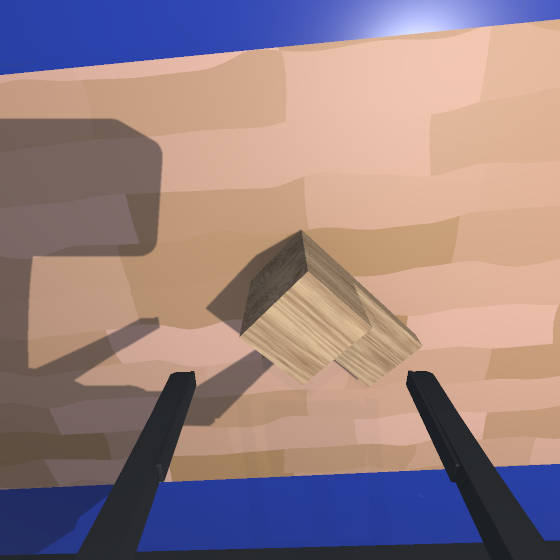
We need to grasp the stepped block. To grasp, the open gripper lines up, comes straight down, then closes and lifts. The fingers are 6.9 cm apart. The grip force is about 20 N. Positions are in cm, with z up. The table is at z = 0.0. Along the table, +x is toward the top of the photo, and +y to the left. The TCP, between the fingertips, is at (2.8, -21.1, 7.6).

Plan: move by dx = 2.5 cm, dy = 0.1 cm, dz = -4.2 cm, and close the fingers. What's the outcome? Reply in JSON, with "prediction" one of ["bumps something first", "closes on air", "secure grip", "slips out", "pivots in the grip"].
{"prediction": "slips out"}
